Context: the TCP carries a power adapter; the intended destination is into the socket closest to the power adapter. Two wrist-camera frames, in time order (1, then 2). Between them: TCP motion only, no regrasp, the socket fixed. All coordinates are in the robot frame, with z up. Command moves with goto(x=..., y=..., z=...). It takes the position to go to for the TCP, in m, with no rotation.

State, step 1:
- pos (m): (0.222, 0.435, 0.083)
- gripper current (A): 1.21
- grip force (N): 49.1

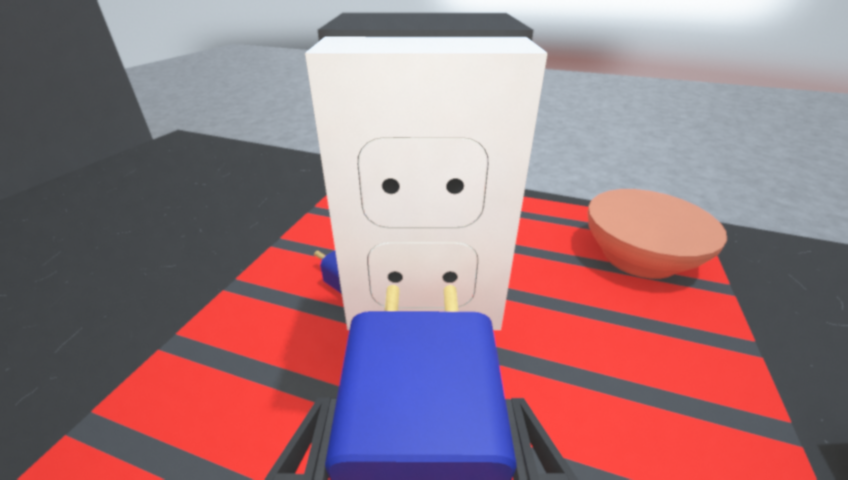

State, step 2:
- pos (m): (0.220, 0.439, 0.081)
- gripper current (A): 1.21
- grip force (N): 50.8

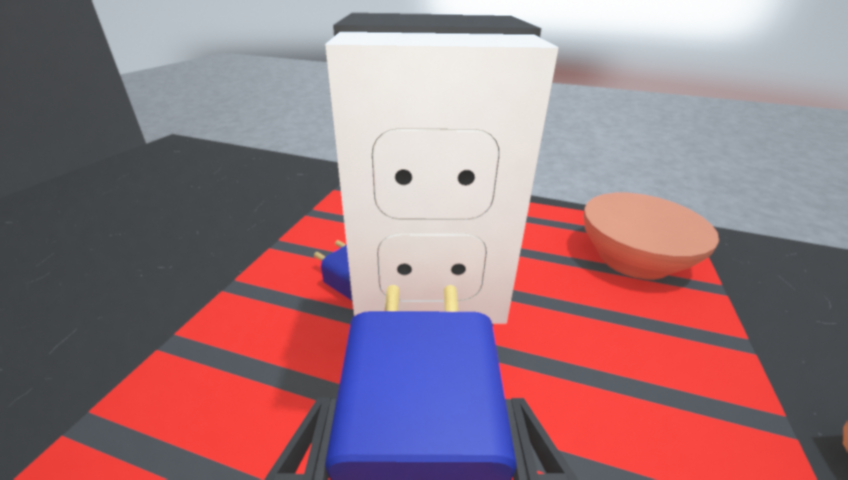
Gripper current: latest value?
1.21 A

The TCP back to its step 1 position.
goto(x=0.222, y=0.435, z=0.083)

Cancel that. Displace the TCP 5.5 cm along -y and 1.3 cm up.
goto(x=0.220, y=0.384, z=0.094)
